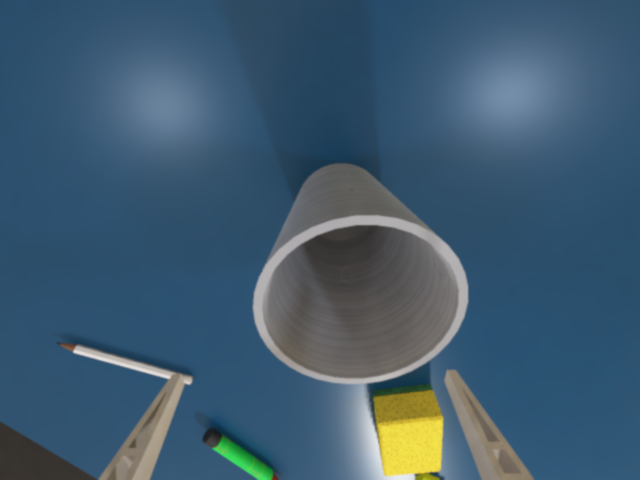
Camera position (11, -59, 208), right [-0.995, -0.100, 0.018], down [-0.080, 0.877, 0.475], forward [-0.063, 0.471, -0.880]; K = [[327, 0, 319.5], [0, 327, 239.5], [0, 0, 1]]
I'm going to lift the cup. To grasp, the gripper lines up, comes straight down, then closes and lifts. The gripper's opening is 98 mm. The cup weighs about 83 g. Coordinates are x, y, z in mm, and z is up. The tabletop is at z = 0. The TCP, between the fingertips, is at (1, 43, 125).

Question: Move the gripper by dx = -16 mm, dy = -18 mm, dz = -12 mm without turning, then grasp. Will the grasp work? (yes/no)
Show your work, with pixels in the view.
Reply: Open fingertips: (232, 322) and (487, 319)
Their height above the table: 113 mm
Way in: clear.
Between the pads: nothing. They close 3 mm short of it.
Answer: no

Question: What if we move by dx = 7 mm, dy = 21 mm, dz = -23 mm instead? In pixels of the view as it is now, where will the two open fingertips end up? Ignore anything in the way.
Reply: (189, 367) and (401, 364)

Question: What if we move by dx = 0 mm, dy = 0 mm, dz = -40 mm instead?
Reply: (212, 307) and (416, 305)
